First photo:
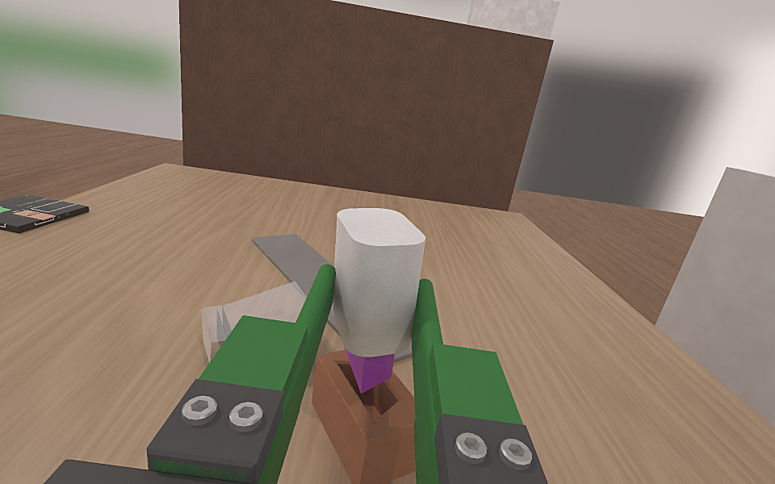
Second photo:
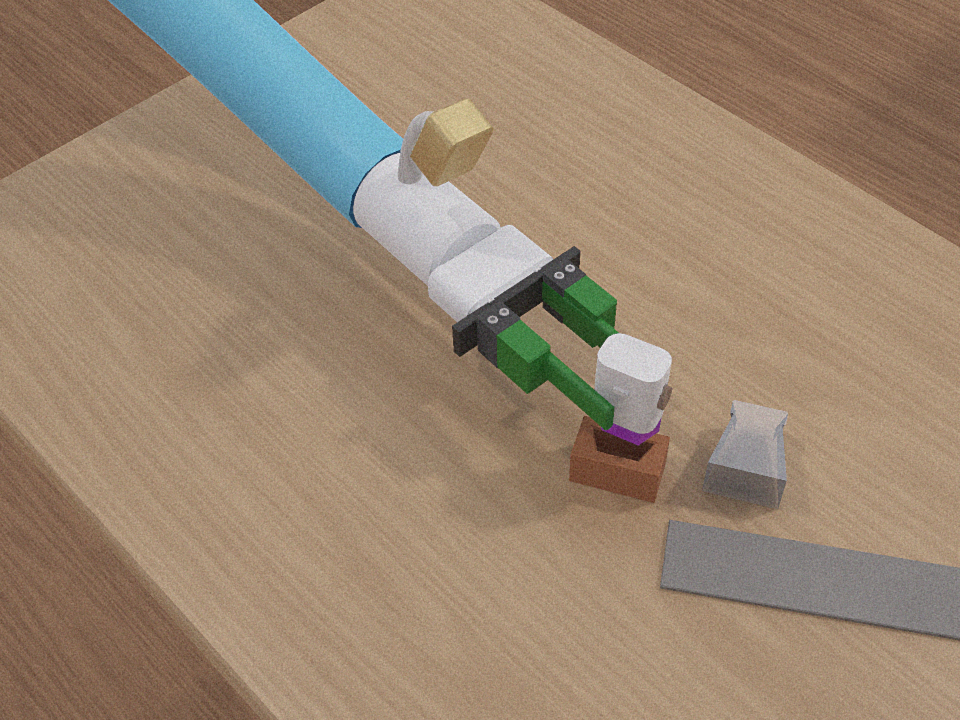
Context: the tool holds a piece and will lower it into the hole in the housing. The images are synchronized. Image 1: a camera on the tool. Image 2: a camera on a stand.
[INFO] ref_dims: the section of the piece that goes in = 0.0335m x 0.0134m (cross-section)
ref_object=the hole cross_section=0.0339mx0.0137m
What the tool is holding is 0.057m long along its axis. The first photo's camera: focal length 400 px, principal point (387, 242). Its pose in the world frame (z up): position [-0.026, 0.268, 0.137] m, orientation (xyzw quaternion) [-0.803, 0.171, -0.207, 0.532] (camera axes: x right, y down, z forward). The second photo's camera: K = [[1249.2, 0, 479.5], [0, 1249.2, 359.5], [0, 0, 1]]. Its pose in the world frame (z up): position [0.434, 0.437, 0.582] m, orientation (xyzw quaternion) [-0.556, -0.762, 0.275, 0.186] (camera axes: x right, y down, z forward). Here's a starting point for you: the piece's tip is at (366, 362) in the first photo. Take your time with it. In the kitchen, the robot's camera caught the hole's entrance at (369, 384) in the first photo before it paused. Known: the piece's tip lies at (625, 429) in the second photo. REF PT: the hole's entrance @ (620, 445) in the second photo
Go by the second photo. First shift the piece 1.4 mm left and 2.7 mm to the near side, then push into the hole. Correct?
Not yet. Tilt the piece's tail end 3.4 deg to the near side, pivoting on its tip. Roll it 11.2 deg counterclockwise, as seen from its tail end. Then make that move, and slide it straight in.
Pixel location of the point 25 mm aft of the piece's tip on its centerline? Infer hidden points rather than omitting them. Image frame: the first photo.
(371, 307)
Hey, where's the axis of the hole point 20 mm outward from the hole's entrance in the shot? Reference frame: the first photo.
(377, 342)
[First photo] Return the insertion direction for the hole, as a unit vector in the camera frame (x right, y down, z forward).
[-0.15, 0.92, 0.35]
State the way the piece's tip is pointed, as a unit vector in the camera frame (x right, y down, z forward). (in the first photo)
[-0.10, 0.92, 0.38]
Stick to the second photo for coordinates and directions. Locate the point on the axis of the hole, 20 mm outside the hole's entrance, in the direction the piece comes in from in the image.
(623, 423)
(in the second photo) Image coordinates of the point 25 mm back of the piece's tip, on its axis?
(629, 399)
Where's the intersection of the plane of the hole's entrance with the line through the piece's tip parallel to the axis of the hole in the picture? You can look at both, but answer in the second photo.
(623, 441)
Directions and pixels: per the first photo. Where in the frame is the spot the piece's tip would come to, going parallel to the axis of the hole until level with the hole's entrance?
(362, 384)
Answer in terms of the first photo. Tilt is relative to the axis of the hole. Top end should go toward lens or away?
away
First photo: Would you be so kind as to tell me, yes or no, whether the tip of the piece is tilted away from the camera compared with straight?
Yes
